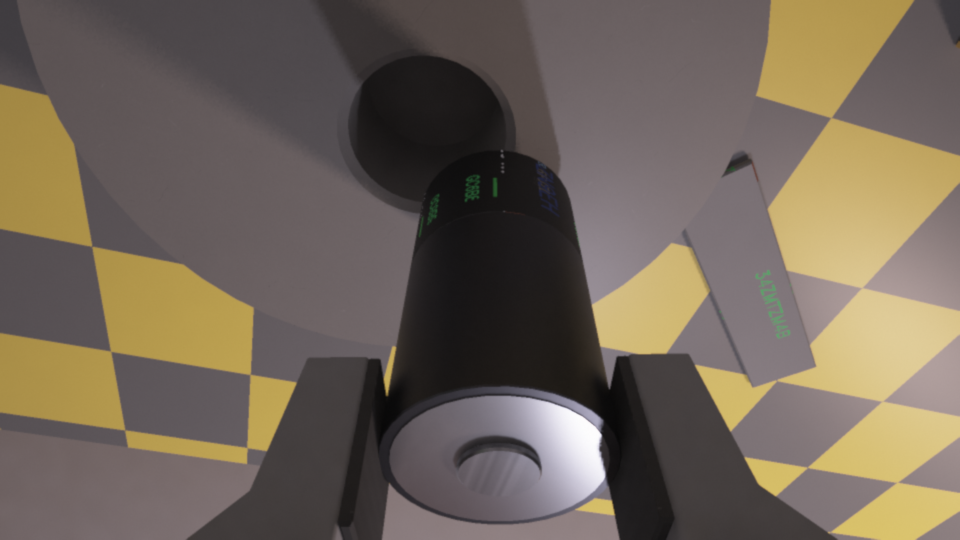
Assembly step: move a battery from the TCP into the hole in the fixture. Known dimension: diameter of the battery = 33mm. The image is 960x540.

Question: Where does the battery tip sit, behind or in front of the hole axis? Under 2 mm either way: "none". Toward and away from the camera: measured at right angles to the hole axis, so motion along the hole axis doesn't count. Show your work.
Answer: Leading end at (496, 217), hole at (427, 139)
Gap along the axis ≈ 7.7 mm
Pushed straight in, it lands at (495, 199)
Its miss has a component of 57.2 px away from the viewer
Scale that way ≈ 4.01 px/mm
Offset = 57.2 / 4.01 = 14.3 mm
Answer: Behind
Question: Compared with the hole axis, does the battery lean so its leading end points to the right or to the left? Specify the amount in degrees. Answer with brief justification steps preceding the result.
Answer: Leading end at (496, 217)
50 mm back along its center line: (498, 400)
If it were straight, that would be at (506, 401)
The difference has a component of 8.7 px to the left
At about 6.61 px/mm, that's 8.7 / 6.61 = 1.3 mm
Its back end leans asin(1.3 / 50) = 1° that way, so its leading end points to the right
Answer: 1 degree right
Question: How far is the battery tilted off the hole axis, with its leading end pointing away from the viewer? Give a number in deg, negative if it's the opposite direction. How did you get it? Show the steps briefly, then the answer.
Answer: Leading end at (496, 217)
50 mm back along its center line: (498, 400)
If it were straight, that would be at (506, 401)
The difference has a component of 0.0 px away from the viewer
At about 4.24 px/mm, that's 0.0 / 4.24 = 0.0 mm
Its back end leans asin(0.0 / 50) = 0° that way
Answer: 0
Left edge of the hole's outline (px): (346, 136)
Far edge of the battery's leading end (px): (491, 275)
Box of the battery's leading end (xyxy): [421, 149, 571, 275]
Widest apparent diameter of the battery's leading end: 150 px
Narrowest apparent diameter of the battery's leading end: 125 px
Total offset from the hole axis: 21.0 mm
